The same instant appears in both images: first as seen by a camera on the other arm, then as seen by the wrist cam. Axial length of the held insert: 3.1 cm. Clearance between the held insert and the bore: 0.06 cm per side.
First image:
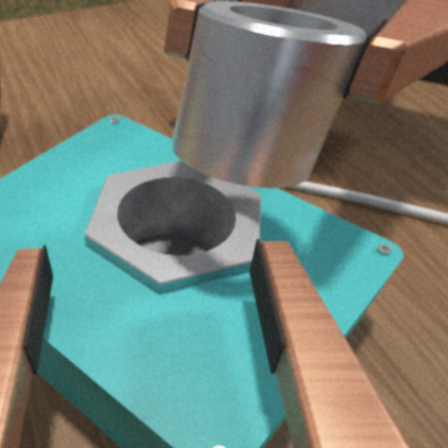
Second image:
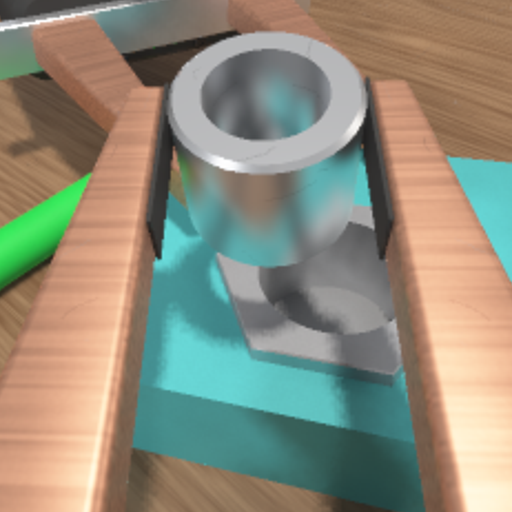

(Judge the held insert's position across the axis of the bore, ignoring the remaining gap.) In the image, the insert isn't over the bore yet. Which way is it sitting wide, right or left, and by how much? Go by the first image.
Right, 15.2 mm

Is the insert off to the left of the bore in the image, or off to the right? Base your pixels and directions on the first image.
It's off to the right.

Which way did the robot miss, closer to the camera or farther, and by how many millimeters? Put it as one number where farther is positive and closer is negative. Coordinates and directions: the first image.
-4.0 mm

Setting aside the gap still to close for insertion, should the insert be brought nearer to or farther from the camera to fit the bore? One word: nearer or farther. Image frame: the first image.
farther

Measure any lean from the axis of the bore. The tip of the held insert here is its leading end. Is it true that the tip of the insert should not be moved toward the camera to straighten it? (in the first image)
Yes

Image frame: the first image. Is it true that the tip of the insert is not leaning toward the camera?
No

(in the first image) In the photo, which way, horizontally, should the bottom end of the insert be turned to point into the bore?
Right

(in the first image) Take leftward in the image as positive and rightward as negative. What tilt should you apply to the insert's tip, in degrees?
-5°

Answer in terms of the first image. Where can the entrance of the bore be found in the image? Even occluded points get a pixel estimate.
x=175, y=213

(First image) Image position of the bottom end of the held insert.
x=239, y=155

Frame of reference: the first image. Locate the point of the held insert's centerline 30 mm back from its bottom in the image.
x=280, y=24

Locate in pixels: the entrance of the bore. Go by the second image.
x=334, y=271

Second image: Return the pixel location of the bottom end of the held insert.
x=269, y=194

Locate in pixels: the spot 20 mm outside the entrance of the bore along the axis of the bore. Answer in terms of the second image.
x=339, y=210

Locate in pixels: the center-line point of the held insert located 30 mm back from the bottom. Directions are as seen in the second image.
x=265, y=97

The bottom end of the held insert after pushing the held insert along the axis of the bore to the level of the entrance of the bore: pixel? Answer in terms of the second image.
x=270, y=273

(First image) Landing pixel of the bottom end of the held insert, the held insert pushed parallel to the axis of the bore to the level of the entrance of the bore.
x=223, y=228
